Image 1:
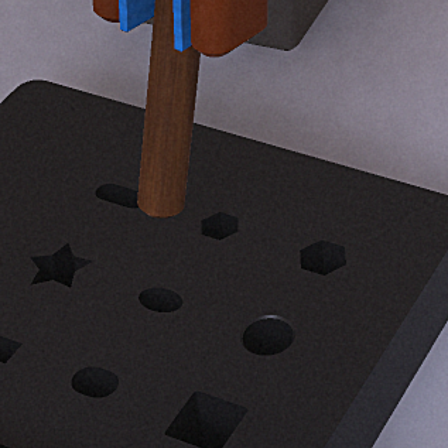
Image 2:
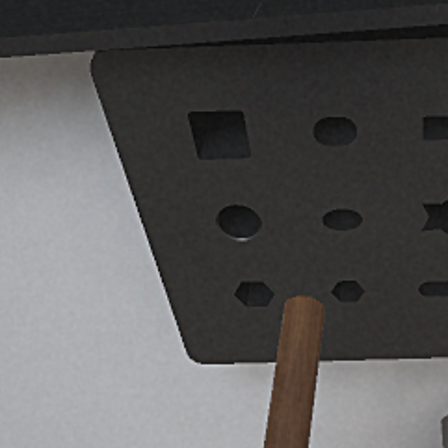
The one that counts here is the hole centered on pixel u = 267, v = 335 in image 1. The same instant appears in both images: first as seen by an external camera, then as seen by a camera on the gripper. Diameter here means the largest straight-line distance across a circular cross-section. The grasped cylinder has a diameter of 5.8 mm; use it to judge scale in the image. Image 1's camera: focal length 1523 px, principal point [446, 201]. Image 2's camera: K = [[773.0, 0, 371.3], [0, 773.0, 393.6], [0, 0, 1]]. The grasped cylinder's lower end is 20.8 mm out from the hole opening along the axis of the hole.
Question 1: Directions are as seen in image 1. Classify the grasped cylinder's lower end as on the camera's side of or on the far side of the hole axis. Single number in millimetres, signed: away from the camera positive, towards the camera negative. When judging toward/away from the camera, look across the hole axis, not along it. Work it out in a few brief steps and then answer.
Image 1: leading end at [160, 209], hole at [267, 335]
Image 2: leading end at [305, 302], hole at [239, 223]
Let g be the gap along the axis, d the offset away from image 1's camera, and s the offset to the right in image 1
s ≈ -11.2 mm
In image 1 it looks 17.5 mm out along the axis: 0.69 g + 0.73 d + 0.03 s = 17.5
In image 2 it looks 10.8 mm across the axis (right is positive): 0.79 d - 0.62 s = 10.8
Solving: g = 20.7 mm, d = 4.9 mm
Answer: 4.9
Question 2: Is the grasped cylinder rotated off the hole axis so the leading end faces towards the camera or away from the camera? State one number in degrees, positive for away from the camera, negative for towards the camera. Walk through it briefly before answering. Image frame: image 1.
If it were straight, the grasped cylinder would be seen about 49° from end-on
It's seen about 57° from end-on
Its tail end leans 57 - 49 = 8° away from the camera, so its leading end points towards the camera
Answer: -8
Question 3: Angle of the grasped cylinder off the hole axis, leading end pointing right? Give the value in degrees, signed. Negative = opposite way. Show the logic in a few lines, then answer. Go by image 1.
Leading end at [160, 209]
20 mm back along its center line: [174, 69]
If it were straight, that would be at [137, 83]
The difference has a component of 37.8 px right
At about 8.58 px/mm, that's 37.8 / 8.58 = 4.4 mm
Its tail end leans asin(4.4 / 20) = 13° that way, so its leading end points left
Answer: -13
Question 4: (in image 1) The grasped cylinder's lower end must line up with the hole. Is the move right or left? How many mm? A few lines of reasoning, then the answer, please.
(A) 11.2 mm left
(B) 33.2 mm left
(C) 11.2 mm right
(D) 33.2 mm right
Leading end at [160, 209], hole at [267, 335]
Gap along the axis ≈ 20.8 mm
Pushed straight in, it lands at [180, 322]
Its miss has a component of 84.2 px left
Scale that way ≈ 7.52 px/mm
Offset = 84.2 / 7.52 = 11.2 mm
Answer: C
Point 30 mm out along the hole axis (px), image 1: [246, 165]
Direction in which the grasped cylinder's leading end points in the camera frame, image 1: [-0.18, 0.84, 0.52]
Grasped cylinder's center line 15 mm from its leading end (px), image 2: [292, 399]
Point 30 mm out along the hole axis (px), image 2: [218, 366]
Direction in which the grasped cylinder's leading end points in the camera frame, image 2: [0.08, -0.91, 0.40]
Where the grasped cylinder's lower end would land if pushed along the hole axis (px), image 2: [311, 207]
